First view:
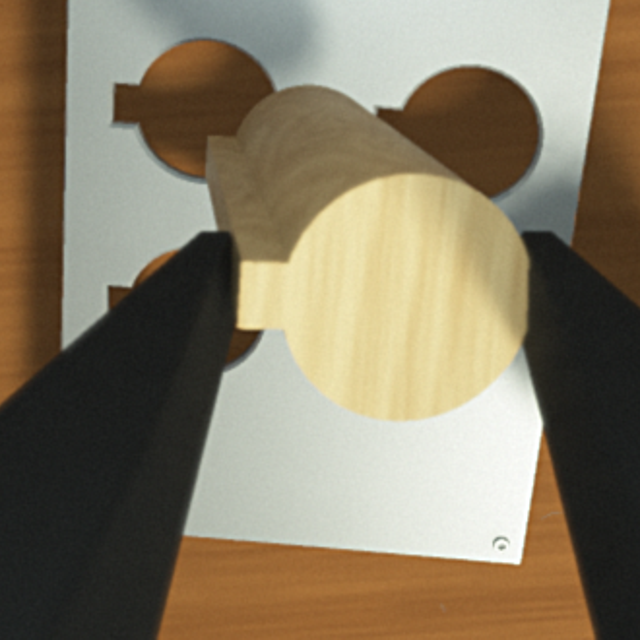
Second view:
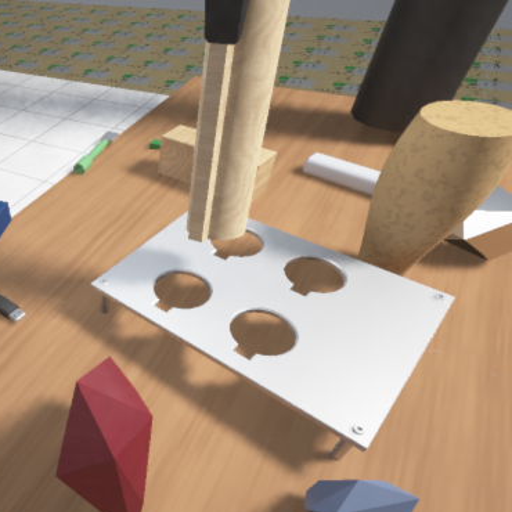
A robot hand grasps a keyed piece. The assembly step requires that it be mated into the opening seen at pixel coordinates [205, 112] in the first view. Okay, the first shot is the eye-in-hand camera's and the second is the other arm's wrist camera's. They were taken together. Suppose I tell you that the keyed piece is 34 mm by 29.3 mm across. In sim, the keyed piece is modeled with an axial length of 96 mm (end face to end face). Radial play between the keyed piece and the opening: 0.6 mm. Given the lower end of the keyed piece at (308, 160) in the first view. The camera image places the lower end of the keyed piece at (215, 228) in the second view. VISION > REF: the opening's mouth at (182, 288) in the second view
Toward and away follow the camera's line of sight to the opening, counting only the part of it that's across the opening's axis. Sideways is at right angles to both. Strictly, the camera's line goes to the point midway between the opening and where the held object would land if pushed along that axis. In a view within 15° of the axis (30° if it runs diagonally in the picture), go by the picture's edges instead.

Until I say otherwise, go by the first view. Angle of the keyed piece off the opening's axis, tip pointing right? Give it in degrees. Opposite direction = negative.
-7
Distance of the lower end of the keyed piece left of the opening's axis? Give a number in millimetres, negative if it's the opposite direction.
-22.4
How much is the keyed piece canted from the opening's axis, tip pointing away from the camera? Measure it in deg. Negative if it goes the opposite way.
11
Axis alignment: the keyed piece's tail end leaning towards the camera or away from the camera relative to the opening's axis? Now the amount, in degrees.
Towards, 11°
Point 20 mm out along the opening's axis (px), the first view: (192, 139)
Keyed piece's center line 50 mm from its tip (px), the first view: (347, 215)
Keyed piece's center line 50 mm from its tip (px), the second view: (230, 122)
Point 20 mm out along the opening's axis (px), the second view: (187, 259)
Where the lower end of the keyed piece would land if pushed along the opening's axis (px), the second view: (206, 267)
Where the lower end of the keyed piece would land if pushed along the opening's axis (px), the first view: (314, 124)
